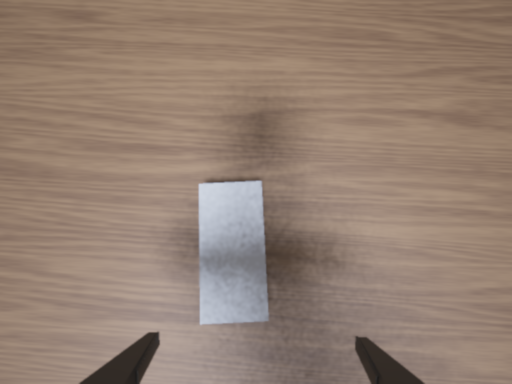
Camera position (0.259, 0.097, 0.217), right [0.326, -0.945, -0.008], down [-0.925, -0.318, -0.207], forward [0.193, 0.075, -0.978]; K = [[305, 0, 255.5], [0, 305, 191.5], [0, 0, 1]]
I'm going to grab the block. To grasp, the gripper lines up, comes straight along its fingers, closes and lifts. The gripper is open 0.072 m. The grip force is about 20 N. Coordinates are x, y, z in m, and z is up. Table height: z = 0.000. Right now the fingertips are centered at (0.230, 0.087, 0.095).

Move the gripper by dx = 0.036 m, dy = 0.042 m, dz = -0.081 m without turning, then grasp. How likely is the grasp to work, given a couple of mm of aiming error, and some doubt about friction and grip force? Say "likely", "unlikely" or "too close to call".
likely

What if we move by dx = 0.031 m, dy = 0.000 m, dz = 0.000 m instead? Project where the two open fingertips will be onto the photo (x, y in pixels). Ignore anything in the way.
(190, 256) and (376, 260)

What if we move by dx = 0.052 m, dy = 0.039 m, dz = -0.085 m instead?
(176, 208) and (281, 209)

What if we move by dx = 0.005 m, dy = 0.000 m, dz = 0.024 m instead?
(140, 341) and (385, 346)
